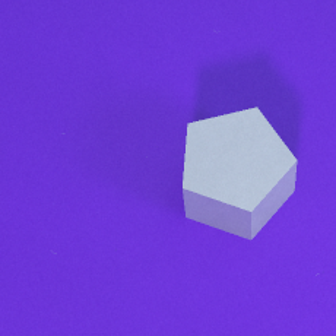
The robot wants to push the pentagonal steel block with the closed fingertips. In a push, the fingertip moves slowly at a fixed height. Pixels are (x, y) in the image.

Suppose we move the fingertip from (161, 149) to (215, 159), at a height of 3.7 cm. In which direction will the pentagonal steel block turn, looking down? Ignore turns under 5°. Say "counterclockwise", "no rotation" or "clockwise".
no rotation
